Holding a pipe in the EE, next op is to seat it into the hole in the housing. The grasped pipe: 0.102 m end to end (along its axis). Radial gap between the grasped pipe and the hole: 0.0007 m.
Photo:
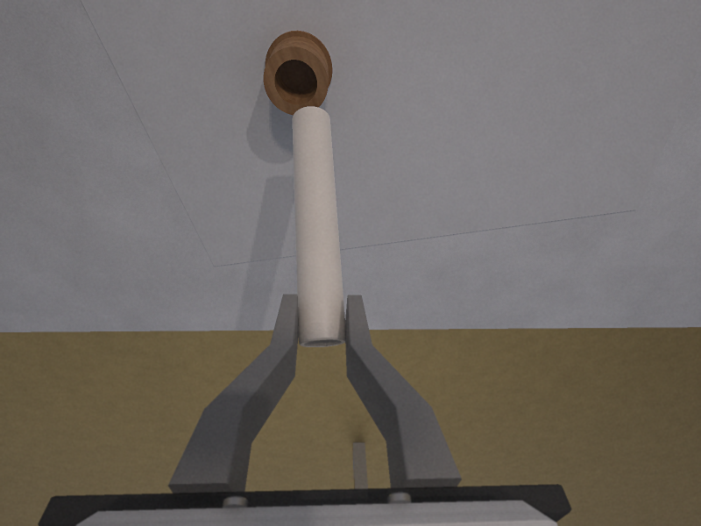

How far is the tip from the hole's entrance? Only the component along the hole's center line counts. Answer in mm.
6 mm
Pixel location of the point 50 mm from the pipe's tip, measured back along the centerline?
(316, 216)
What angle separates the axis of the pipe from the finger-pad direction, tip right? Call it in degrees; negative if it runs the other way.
-4
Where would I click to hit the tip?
(311, 120)
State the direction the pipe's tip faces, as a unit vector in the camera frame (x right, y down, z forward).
[-0.08, -0.93, 0.36]
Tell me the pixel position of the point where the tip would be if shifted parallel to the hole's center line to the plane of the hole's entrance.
(311, 116)
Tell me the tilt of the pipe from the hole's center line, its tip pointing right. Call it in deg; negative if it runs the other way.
-9
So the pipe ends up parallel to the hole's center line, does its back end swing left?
Yes
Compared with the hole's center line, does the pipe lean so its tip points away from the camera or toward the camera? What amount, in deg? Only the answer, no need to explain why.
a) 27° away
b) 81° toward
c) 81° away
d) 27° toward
d
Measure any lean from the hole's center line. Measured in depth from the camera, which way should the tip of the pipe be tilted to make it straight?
Away from the camera
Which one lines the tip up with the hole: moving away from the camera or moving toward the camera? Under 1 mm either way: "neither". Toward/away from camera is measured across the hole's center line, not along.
Toward
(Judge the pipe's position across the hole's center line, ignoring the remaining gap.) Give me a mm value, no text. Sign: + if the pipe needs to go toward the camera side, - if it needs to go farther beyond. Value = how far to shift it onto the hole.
13
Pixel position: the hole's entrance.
(296, 83)
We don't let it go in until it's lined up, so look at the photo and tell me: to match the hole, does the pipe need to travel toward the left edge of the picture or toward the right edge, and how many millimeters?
Toward the left edge, 9 mm
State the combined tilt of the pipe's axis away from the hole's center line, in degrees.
28°
